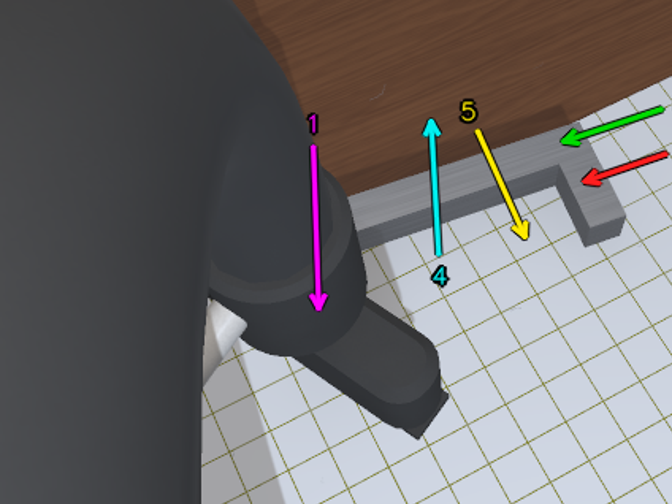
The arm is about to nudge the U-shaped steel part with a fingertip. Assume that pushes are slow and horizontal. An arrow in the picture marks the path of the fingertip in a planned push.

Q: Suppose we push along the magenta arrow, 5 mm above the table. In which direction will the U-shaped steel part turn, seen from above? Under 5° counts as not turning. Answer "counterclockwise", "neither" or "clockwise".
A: counterclockwise
